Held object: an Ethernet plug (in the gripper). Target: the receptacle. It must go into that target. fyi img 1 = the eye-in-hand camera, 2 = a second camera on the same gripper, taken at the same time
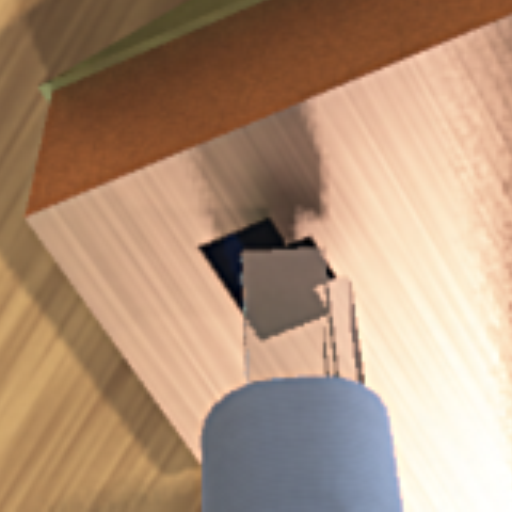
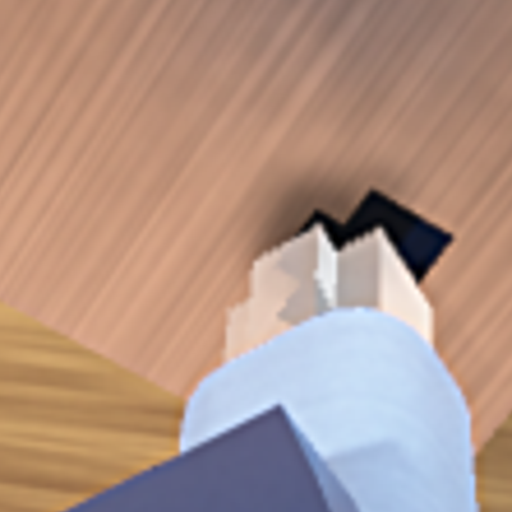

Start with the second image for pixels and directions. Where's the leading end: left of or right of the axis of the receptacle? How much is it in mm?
2.4 mm left
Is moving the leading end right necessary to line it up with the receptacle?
Yes
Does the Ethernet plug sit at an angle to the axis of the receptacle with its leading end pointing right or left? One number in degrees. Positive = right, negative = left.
1
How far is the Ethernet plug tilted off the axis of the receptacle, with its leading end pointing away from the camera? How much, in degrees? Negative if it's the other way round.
3
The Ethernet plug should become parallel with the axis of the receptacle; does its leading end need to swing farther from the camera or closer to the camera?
Closer
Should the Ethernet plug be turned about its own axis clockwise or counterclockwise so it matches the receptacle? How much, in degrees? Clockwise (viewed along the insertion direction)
26° counterclockwise
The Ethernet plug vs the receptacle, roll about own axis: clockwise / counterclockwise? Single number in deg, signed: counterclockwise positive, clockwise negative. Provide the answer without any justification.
-26
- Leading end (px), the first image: (283, 301)
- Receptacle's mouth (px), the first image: (264, 280)
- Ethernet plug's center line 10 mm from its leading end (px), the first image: (291, 399)
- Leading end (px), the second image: (329, 307)
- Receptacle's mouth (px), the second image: (364, 277)
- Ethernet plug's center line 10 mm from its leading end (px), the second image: (327, 382)
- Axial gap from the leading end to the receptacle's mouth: 4.5 mm
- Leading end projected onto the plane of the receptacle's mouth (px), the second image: (329, 272)
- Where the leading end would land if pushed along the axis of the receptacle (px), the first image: (283, 263)
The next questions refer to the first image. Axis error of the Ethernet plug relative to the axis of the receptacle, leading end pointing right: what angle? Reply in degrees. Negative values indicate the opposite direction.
-3
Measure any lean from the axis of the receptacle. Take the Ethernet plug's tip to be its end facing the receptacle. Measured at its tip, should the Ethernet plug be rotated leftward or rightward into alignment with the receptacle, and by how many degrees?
Rightward, 3°
